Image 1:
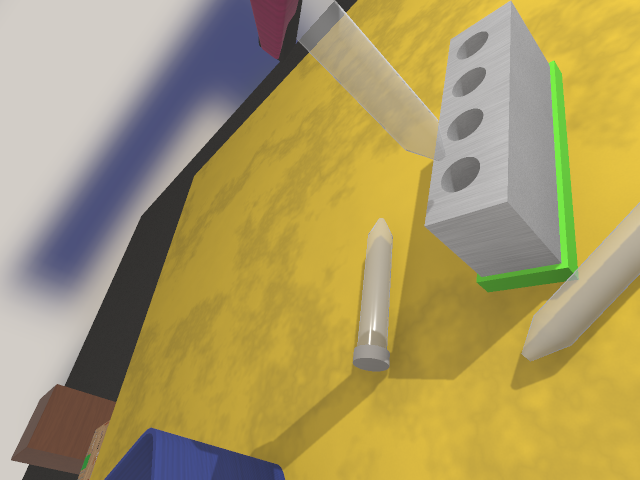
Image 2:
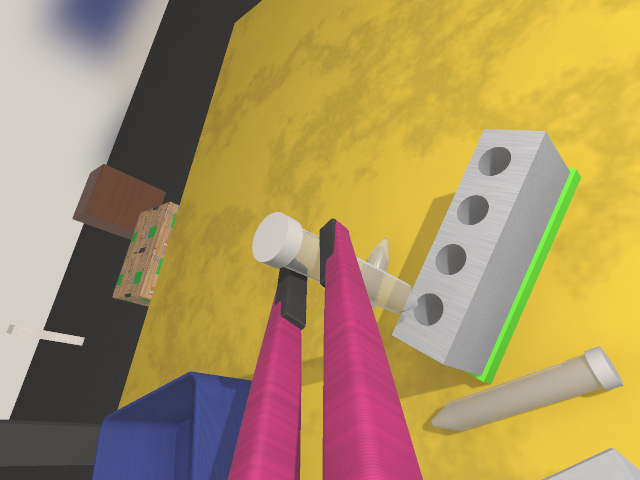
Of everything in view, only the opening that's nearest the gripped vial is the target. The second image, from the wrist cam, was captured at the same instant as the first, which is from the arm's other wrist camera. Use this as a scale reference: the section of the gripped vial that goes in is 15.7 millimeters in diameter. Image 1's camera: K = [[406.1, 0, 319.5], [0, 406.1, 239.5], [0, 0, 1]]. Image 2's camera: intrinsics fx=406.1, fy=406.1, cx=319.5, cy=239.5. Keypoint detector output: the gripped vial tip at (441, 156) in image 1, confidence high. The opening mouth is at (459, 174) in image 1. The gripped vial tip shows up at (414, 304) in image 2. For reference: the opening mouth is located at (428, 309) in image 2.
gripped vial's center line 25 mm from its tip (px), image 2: (386, 291)
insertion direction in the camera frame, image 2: [0.67, 0.34, 0.65]
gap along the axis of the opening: 13 mm
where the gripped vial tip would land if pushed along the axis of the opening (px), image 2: (427, 310)
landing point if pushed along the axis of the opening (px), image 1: (458, 176)
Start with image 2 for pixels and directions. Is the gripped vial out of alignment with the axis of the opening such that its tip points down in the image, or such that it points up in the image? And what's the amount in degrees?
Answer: 0°
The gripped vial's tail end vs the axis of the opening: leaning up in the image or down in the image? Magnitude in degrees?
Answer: 0°
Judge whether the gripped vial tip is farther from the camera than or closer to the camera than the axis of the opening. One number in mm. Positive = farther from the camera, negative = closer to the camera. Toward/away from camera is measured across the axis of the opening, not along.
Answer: 0
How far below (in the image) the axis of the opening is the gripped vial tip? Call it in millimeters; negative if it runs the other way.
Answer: +1
